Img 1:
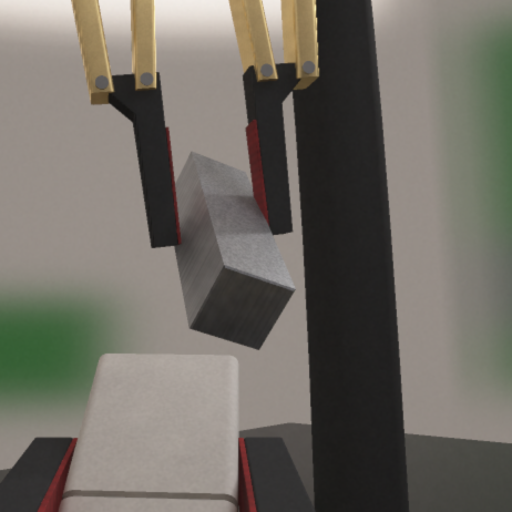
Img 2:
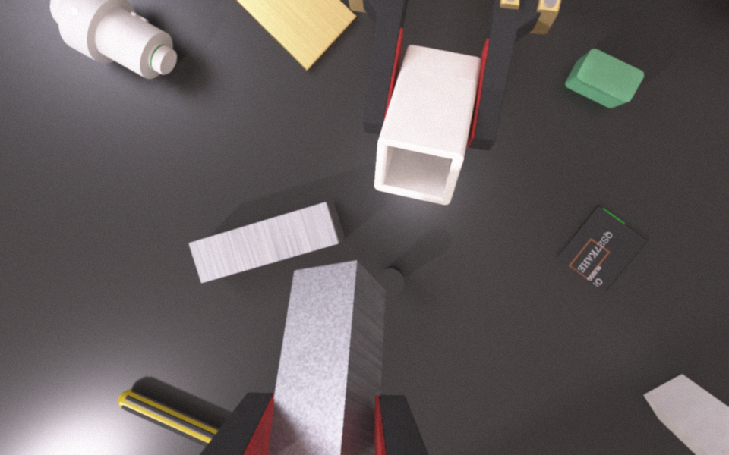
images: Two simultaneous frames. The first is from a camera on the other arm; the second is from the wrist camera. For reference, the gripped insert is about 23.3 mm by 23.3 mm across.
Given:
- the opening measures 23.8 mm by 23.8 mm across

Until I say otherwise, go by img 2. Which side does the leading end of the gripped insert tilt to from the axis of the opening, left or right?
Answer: Left
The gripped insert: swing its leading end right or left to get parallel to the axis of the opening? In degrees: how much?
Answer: 10° right
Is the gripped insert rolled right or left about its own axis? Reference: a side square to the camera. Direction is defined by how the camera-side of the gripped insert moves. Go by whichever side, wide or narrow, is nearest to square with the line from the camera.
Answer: Left
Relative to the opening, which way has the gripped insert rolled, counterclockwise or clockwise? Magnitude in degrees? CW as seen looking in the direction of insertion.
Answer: 27° counterclockwise
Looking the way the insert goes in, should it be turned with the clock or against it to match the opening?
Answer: With it
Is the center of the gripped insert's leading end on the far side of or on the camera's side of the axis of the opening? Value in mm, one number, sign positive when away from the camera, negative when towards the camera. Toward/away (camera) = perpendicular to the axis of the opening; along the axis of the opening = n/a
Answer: 7.8
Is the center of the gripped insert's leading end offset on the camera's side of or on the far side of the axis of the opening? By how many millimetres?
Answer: 7.8 mm to the far side
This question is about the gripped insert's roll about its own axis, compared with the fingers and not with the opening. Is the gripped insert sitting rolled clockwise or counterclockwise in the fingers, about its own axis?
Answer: Counterclockwise
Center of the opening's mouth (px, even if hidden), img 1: (171, 406)
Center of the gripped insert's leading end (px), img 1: (242, 310)
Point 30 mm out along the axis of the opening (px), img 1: (181, 326)
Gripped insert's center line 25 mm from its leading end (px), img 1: (228, 263)
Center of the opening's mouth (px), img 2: (415, 174)
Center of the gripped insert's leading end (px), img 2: (341, 279)
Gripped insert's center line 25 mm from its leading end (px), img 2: (333, 350)
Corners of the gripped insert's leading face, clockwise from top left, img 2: (296, 269), (356, 260), (383, 289), (328, 296)
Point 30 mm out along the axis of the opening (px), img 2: (399, 240)
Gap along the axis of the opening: 46.5 mm
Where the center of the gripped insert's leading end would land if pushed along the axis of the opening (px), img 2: (372, 175)
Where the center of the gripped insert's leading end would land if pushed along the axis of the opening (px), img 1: (242, 429)
